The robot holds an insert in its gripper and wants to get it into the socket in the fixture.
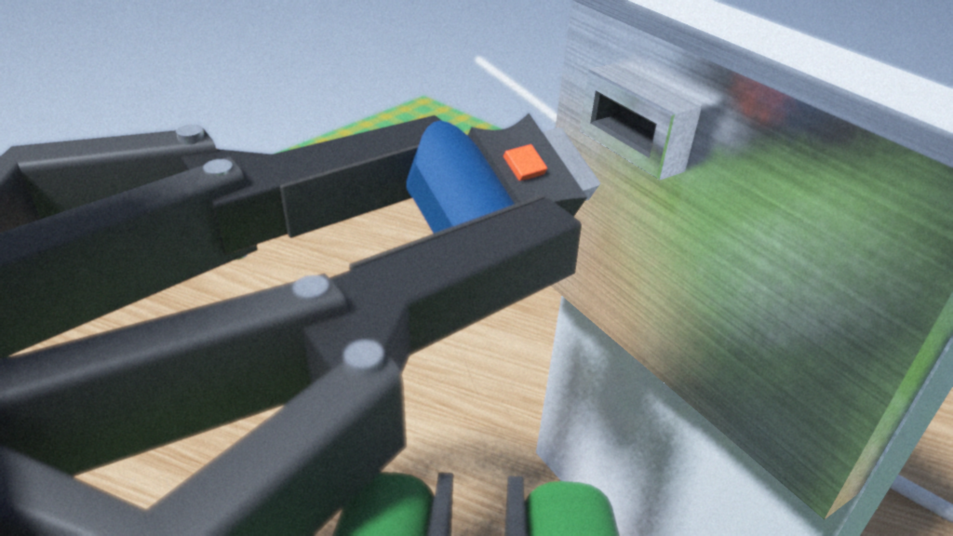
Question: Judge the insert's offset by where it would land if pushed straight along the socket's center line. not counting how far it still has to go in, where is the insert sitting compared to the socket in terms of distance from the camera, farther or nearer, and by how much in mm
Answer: farther, 4 mm
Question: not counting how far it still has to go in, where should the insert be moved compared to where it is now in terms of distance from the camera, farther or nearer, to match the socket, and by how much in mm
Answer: nearer, 4 mm
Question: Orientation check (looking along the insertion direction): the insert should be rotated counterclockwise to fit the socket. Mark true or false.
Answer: True
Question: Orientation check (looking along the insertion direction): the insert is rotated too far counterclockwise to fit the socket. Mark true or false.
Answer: False
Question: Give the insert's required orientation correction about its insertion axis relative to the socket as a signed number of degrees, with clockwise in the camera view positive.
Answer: -24.9°
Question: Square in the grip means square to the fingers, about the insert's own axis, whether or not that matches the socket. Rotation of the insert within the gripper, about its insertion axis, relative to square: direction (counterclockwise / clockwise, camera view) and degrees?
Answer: clockwise, 24.9°
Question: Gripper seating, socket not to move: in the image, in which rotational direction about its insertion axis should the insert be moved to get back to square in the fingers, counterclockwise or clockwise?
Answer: Counterclockwise
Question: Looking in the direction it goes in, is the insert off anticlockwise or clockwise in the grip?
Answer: clockwise
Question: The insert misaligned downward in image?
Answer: Yes
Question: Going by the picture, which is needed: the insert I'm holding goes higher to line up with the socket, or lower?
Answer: higher
